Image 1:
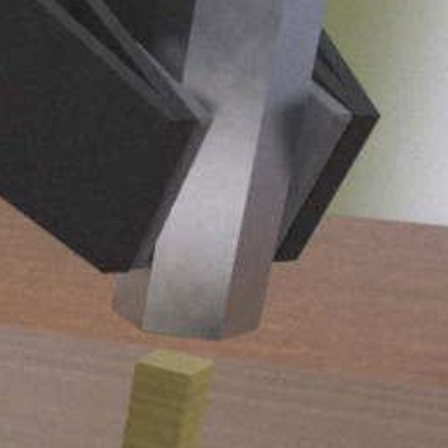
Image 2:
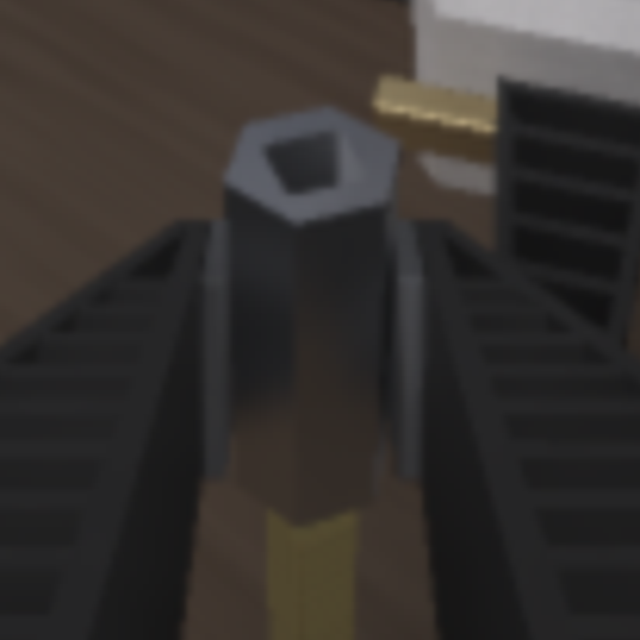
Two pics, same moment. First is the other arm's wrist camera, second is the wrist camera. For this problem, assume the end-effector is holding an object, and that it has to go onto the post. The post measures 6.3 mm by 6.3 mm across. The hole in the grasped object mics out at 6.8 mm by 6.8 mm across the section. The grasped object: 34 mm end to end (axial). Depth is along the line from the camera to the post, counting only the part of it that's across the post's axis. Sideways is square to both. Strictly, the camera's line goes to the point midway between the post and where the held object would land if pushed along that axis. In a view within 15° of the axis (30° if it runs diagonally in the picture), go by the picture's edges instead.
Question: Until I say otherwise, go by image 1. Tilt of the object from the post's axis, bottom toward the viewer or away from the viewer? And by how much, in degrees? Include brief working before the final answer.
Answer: If it were straight, the object would be seen about 74° from end-on
It's seen about 74° from end-on
Its upper end leans 74 - 74 = 0°
Answer: 0°
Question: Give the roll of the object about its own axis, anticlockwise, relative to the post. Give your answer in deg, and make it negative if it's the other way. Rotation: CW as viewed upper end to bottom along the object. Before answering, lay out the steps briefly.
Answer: Across its bottom, its midline runs from [131, 305] to [238, 336]
Matched to the post, that would run from [126, 307] to [243, 334]
So it's rolled about 10° clockwise
Answer: -10
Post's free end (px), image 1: [175, 361]
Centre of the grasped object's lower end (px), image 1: [183, 320]
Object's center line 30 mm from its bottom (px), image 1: [237, 16]
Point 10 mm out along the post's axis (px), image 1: [191, 270]
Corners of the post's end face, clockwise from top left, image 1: [134, 361], [159, 347], [215, 361], [191, 375]
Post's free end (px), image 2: [311, 498]
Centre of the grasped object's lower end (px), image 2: [311, 463]
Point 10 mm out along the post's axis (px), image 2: [312, 421]
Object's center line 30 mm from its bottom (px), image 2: [313, 205]
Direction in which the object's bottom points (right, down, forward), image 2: [-0.02, 0.85, 0.52]
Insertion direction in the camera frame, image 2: [-0.02, 0.85, 0.52]
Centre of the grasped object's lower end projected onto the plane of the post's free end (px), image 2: [311, 498]
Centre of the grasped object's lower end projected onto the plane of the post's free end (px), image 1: [175, 361]
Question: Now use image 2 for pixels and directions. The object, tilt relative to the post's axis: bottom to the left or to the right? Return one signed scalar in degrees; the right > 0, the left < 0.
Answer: 0
